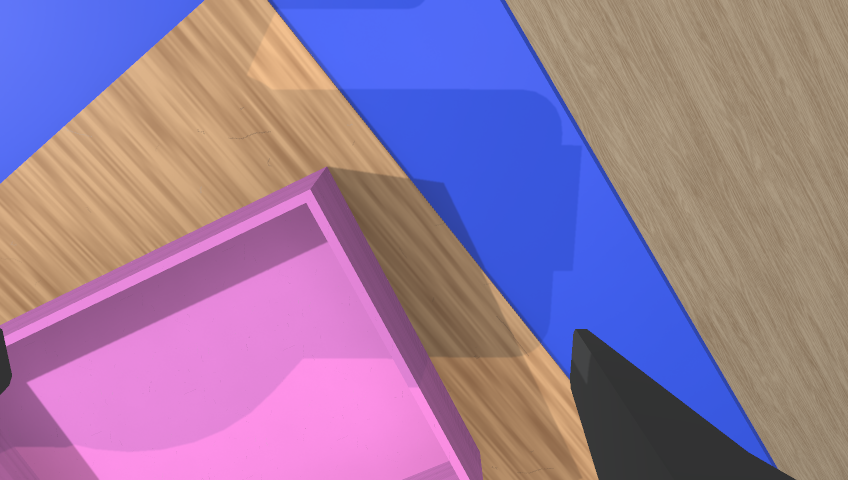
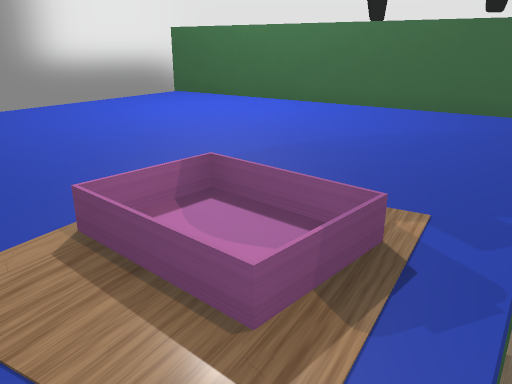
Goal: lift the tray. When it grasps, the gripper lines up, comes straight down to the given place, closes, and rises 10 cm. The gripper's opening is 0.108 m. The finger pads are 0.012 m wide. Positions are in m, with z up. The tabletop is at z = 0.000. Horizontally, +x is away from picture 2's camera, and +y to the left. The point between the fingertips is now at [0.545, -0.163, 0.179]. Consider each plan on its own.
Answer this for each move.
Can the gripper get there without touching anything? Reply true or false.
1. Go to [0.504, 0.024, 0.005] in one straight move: false
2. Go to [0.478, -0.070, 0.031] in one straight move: true
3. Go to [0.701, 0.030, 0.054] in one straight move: true
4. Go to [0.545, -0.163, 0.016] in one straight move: true
